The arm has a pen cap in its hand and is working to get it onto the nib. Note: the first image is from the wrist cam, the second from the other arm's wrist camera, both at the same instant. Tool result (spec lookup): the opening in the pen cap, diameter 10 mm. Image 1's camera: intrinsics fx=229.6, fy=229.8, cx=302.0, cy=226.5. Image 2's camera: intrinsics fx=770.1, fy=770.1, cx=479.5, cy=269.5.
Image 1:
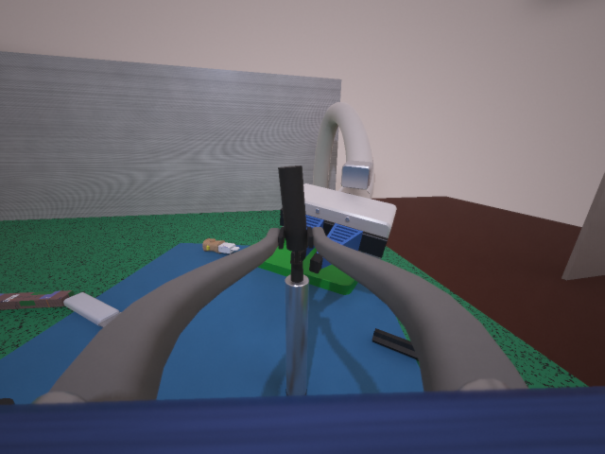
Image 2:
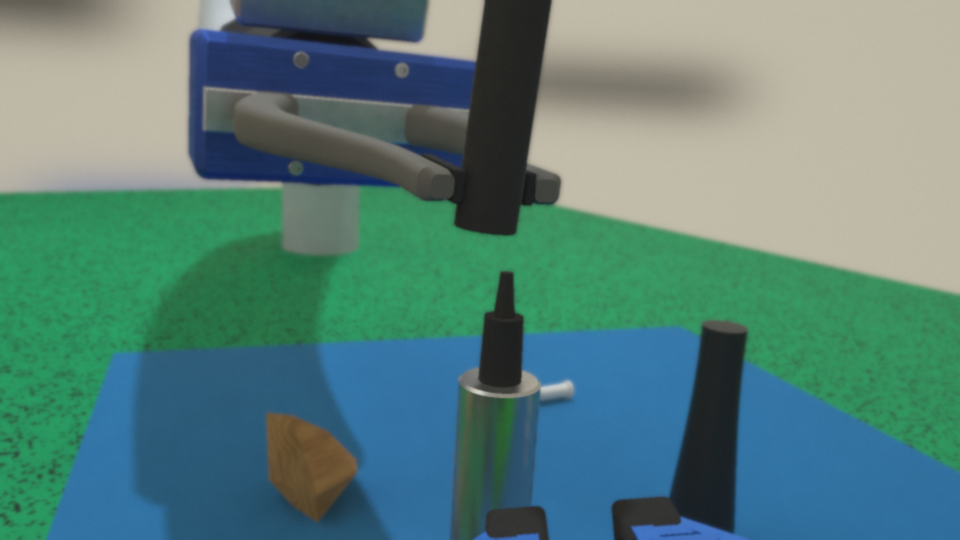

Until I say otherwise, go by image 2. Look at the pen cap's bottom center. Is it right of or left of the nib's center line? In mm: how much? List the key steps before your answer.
Bottom at (484, 229), nib at (506, 272)
Gap along the axis ≈ 6.5 mm
Pushed straight on, it lands at (483, 260)
Its miss has a component of 24.5 px left
Scale that way ≈ 4.95 px/mm
Offset = 24.5 / 4.95 = 4.9 mm
Answer: 4.9 mm left
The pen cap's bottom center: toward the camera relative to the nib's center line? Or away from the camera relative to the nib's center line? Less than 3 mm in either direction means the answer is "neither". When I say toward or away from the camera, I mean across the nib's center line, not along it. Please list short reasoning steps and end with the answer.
Image 2: bottom at (484, 229), nib at (506, 272)
Image 1: bottom at (297, 247), nib at (297, 249)
Let g be the gap along the axis, d the offset away from image 2's camera, and s the offset to the right in image 2
s ≈ -5.0 mm
In image 2 it looks 8.5 mm out along the axis: 0.98 g + 0.22 d = 8.5
In image 1 it looks 1.5 mm out along the axis: 0.92 g - 0.36 d + 0.17 s = 1.5
Solving: g = 6.4 mm, d = 9.9 mm
Answer: Away
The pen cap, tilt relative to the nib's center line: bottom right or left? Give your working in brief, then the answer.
Bottom at (484, 229)
30 mm back along its center line: (506, 82)
If it were straight, that would be at (493, 80)
The difference has a component of 12.7 px right
At about 5.03 px/mm, that's 12.7 / 5.03 = 2.5 mm
Its top leans asin(2.5 / 30) = 5° that way, so its bottom points left
Answer: Left
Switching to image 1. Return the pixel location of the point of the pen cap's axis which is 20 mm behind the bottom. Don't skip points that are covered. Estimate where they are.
(294, 215)
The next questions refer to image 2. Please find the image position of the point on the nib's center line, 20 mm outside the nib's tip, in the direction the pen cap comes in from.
(513, 170)
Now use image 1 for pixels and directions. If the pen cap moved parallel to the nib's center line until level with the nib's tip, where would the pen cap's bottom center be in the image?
(297, 257)
